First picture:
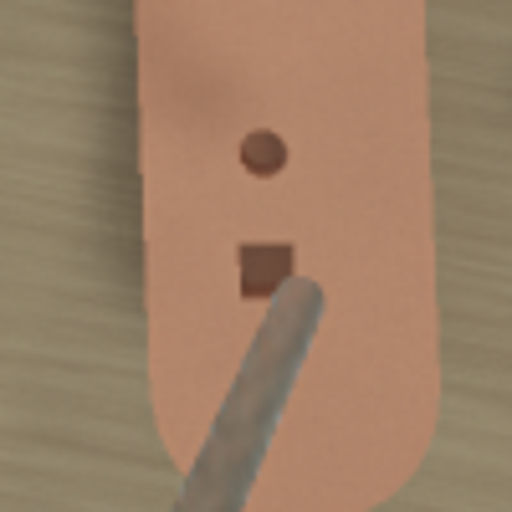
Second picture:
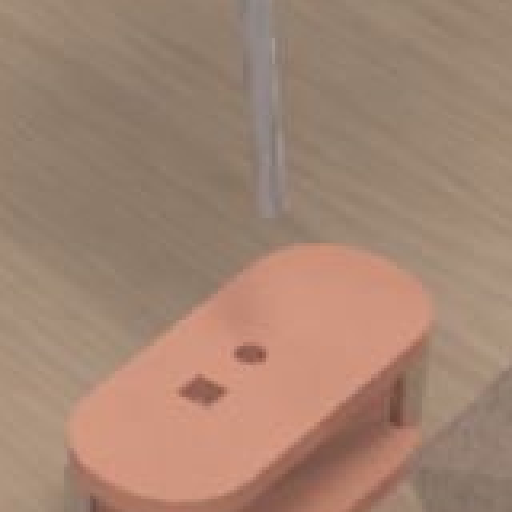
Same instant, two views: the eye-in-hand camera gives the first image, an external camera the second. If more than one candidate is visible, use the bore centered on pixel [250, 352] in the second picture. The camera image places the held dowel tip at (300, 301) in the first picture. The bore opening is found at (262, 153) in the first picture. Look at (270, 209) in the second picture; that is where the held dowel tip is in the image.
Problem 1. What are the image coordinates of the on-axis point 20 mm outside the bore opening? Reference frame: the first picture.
(256, 218)
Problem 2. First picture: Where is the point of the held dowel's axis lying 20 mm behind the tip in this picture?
(261, 389)
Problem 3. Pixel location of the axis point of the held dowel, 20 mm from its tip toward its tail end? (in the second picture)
(261, 92)
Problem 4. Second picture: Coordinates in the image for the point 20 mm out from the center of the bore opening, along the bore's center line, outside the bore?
(257, 250)
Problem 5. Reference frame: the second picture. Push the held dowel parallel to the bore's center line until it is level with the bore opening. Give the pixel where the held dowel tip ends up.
(259, 375)
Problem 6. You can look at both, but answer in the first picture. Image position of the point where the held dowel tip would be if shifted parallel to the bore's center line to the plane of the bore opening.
(304, 187)
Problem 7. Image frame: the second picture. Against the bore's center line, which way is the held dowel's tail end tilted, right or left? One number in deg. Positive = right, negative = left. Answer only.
-7
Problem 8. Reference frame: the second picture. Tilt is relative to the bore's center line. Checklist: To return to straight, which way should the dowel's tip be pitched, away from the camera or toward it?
The tip should be pitched 5° away from the camera.
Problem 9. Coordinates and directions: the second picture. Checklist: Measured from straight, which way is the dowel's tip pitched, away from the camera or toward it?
The tip is pitched 5° toward the camera.
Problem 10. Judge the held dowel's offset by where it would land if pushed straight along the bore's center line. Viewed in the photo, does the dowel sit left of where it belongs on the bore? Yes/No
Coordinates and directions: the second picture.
No
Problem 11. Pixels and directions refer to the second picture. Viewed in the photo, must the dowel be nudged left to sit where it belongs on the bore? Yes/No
Yes
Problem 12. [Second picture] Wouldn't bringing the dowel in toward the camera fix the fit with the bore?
No
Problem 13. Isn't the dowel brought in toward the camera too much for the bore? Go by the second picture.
Yes
